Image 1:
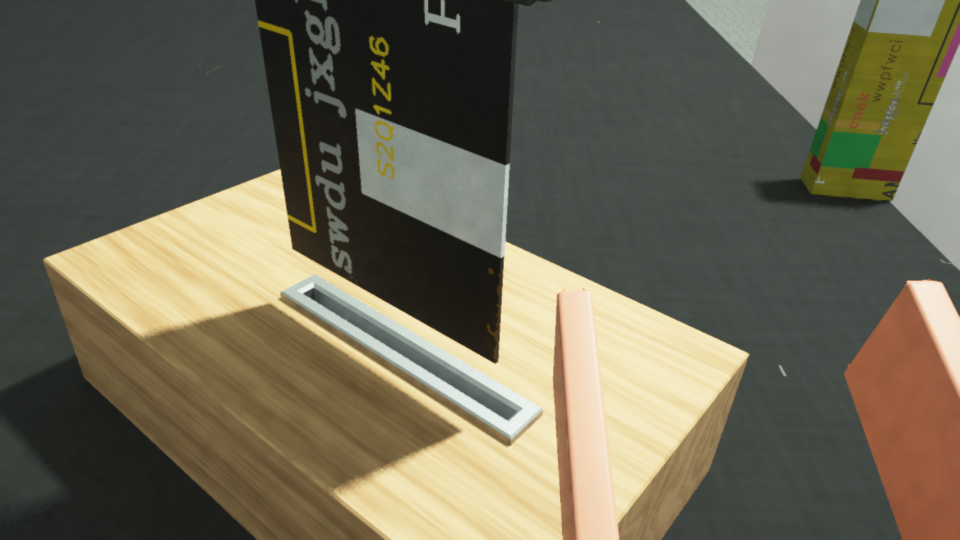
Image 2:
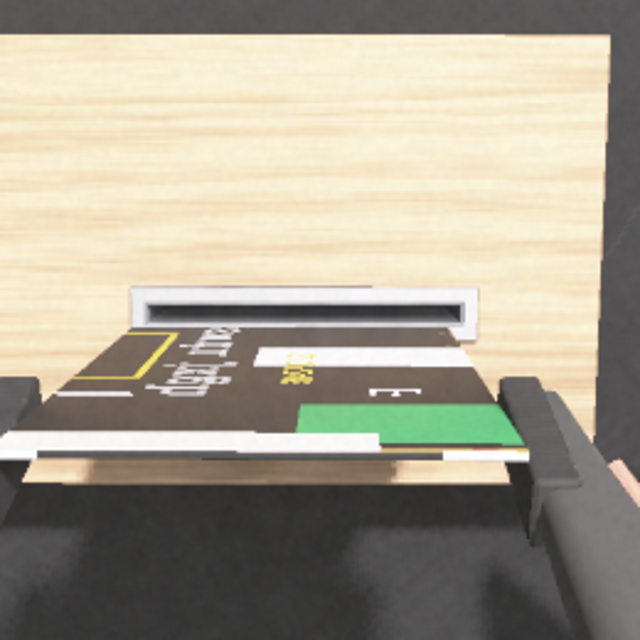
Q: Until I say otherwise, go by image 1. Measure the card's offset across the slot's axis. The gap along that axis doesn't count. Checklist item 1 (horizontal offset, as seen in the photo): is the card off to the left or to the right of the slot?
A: Left

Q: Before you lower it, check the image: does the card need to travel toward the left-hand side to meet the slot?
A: No

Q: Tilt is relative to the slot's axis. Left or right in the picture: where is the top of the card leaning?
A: Left

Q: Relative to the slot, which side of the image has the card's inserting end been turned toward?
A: Right
